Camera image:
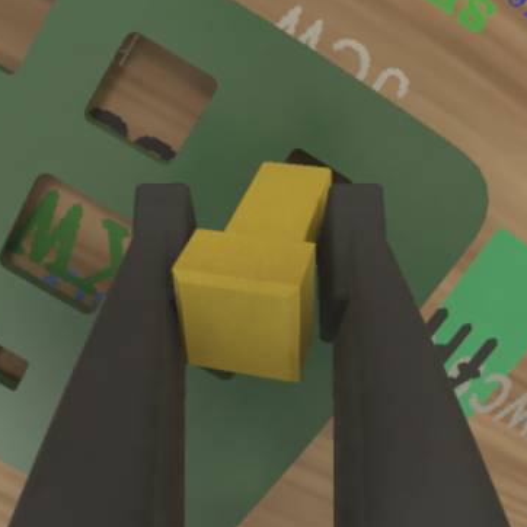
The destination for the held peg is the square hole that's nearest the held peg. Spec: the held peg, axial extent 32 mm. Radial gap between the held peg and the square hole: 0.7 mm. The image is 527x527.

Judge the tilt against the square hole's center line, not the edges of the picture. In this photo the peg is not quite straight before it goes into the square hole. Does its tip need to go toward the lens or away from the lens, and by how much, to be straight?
Away from the lens, 9°

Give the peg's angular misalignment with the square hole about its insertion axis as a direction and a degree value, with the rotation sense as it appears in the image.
anticlockwise 32 deg

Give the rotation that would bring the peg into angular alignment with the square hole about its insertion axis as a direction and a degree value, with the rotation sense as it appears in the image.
clockwise 32 deg

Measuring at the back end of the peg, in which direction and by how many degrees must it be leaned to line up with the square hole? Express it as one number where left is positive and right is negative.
-17°

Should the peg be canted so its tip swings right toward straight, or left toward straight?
Left

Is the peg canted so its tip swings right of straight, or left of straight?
Right

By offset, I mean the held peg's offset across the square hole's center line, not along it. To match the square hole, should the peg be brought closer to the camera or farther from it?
Farther

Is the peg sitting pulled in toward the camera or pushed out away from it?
Pulled in toward the camera, 2.6 mm.

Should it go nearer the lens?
No

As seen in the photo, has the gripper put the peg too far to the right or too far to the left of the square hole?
It has put it too far to the left.

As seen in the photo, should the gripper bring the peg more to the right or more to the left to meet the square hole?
It should bring it more to the right.

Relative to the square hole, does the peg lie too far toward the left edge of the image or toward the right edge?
It lies too far toward the left edge.
